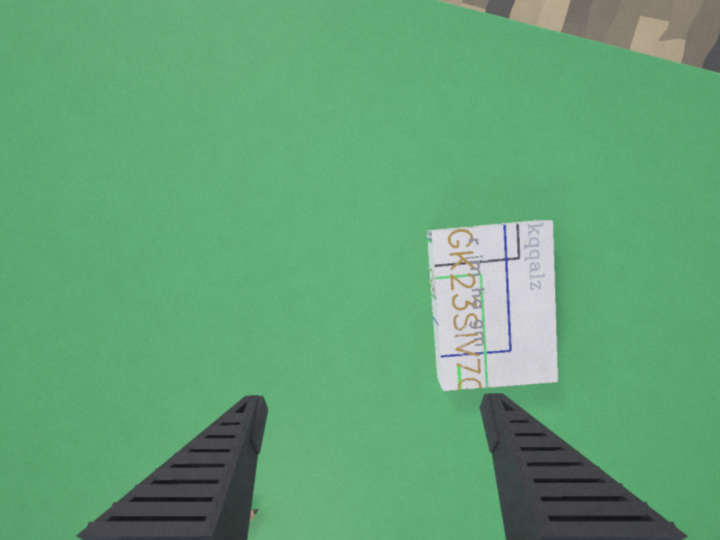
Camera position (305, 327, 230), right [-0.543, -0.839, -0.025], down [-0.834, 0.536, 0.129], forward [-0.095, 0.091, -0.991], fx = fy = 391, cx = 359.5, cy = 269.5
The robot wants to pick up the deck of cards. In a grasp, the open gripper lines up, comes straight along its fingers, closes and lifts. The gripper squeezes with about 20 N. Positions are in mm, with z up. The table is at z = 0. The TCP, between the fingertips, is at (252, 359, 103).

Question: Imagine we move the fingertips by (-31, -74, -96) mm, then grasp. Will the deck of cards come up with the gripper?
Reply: No

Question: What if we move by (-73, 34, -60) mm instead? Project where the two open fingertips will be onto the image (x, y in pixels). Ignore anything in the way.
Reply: (322, 495) and (463, 495)

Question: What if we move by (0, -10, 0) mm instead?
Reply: (290, 387) and (506, 385)
